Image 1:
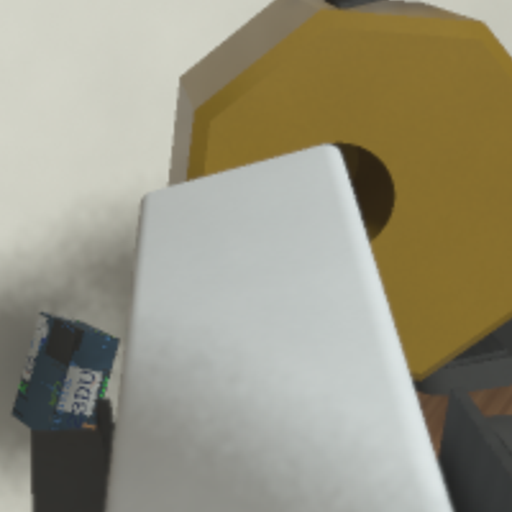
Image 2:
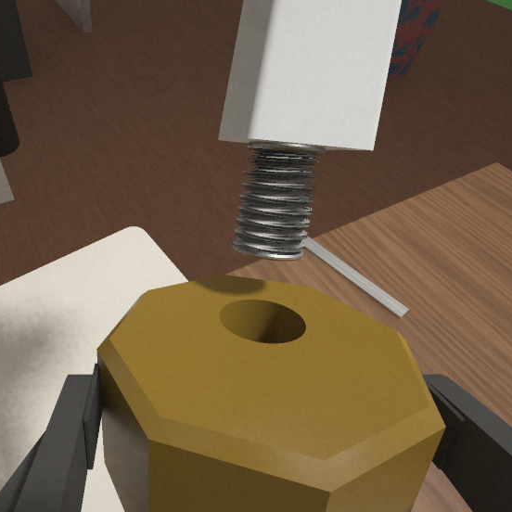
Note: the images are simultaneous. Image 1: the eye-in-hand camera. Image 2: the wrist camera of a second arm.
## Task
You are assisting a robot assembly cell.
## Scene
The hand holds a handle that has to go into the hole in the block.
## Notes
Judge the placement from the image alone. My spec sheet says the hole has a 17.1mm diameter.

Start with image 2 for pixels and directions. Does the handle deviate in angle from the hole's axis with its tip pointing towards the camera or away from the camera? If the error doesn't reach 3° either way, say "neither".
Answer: towards
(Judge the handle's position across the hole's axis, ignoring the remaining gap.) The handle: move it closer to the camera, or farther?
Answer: Closer
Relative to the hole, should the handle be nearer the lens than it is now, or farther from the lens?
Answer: Nearer
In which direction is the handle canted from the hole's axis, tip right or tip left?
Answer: left
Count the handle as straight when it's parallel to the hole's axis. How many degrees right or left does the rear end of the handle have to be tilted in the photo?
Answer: 3° left.
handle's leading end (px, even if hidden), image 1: (257, 218)
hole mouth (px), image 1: (335, 198)
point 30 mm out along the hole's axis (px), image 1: (390, 269)
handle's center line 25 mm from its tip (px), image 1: (263, 270)
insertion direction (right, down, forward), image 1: [0.07, -0.23, 0.97]
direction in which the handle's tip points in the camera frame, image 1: [0.18, -0.17, 0.97]
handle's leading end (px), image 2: (266, 251)
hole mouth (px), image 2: (261, 319)
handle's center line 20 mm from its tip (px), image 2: (283, 158)
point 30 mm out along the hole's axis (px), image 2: (281, 168)
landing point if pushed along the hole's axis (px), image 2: (260, 291)
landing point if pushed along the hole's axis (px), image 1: (247, 198)
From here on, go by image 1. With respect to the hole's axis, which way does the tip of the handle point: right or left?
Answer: right
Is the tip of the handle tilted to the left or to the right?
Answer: The tip is tilted to the right.
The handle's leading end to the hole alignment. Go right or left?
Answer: right
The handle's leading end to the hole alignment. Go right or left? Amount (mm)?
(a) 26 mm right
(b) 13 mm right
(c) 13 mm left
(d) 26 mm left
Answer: b
